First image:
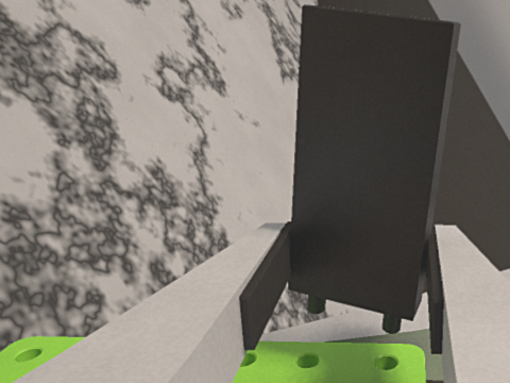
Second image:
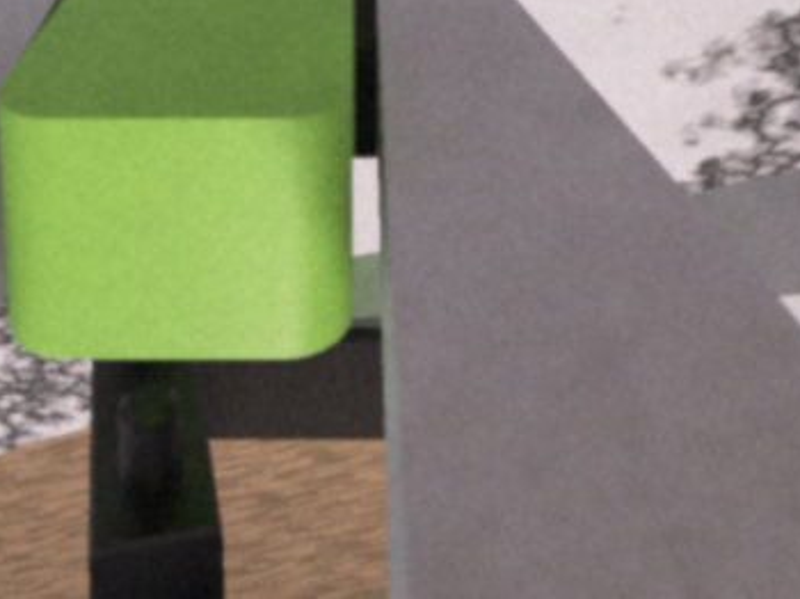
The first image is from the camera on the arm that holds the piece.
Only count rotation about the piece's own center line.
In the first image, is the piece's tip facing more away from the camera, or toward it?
away
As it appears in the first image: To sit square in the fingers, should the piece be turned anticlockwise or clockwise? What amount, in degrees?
13.4 degrees anticlockwise
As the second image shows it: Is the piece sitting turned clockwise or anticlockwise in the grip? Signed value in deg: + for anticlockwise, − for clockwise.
+13.4
